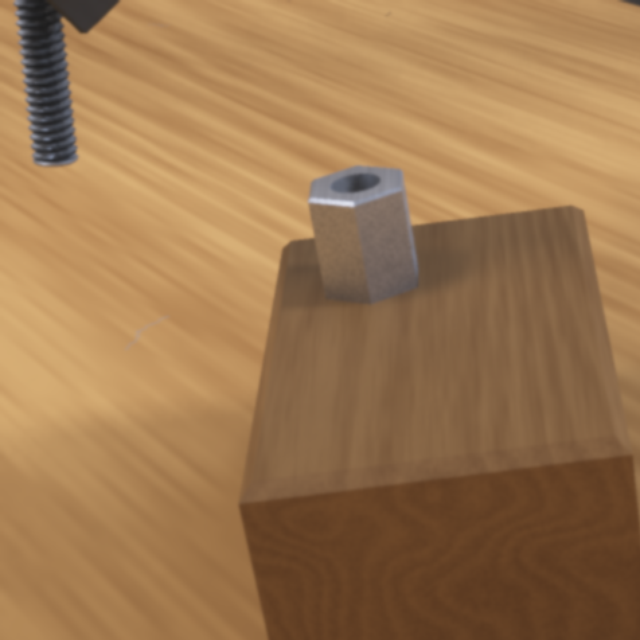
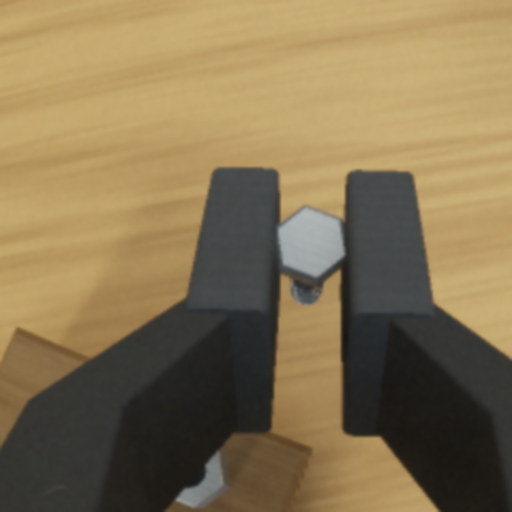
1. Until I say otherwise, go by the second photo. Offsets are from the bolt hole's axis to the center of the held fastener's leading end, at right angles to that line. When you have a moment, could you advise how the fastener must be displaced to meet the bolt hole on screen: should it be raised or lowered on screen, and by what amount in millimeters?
Lowered, 33.0 mm
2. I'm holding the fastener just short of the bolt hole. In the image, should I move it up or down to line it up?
down
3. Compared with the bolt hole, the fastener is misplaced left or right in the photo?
Right
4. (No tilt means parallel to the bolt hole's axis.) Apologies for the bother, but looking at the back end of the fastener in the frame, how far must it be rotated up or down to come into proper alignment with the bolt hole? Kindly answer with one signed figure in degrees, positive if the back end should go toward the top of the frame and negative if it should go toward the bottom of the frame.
+7°
